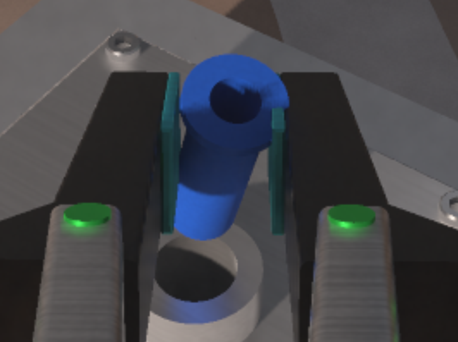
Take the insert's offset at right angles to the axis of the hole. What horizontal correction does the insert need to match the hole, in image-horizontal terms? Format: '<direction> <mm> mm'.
left 1.1 mm

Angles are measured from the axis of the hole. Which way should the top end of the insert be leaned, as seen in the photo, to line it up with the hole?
Left

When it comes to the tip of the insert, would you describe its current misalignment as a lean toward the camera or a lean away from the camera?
Away

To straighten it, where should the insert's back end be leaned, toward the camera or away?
It should be leaned away from the camera.

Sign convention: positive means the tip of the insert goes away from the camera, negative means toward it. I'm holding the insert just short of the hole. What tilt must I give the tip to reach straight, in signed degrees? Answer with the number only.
-15

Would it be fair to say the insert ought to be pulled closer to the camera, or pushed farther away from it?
pulled
